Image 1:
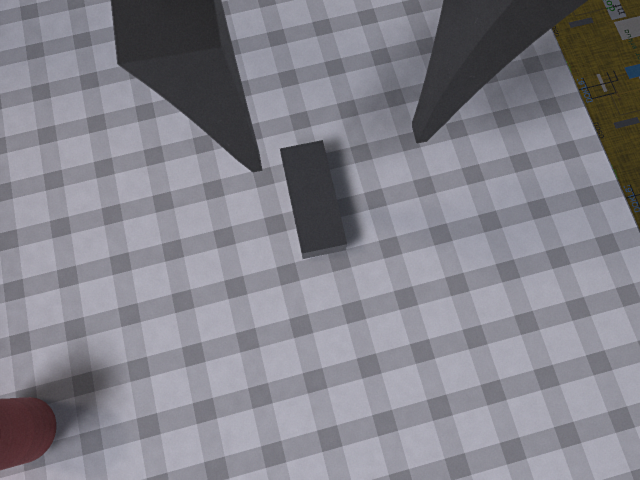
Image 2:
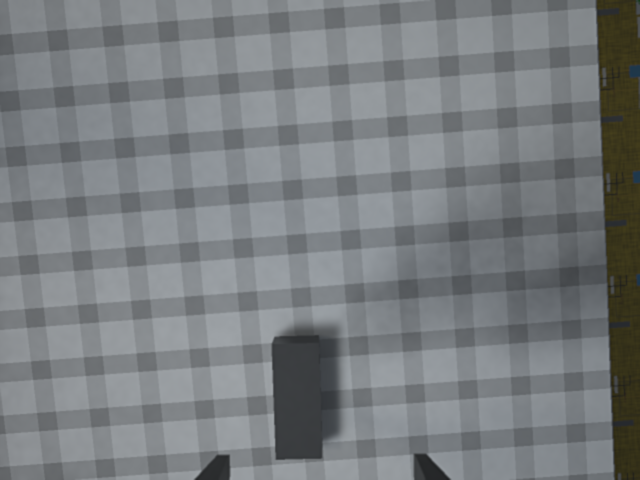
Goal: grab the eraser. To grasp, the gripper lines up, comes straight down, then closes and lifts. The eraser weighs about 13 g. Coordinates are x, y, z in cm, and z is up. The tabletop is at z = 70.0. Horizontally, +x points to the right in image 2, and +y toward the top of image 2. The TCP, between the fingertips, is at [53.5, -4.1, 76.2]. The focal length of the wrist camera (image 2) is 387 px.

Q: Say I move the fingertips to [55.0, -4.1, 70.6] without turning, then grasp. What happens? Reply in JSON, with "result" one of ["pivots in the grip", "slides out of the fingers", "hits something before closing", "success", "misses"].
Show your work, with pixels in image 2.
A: Open fingertips: [286, 395] and [417, 394]
Their height above the table: 0.6 cm
Way in: a finger hits the eraser at [286, 408].
Answer: {"result": "hits something before closing"}
